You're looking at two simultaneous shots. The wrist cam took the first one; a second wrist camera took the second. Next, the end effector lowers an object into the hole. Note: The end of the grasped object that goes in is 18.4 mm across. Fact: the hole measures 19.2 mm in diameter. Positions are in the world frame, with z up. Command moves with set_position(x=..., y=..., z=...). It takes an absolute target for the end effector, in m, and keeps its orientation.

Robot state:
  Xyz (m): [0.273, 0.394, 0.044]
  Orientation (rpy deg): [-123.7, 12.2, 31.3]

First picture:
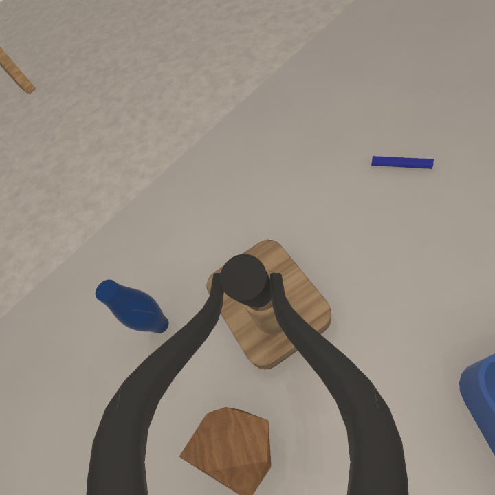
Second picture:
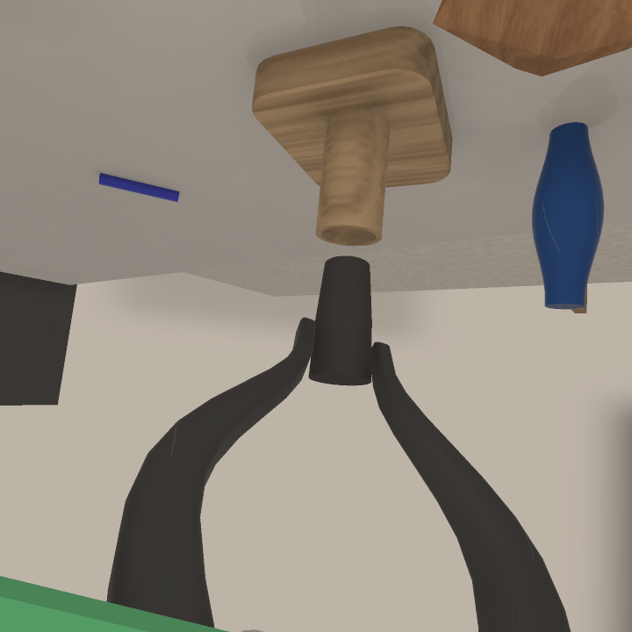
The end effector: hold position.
set_position(x=0.273, y=0.394, z=0.044)
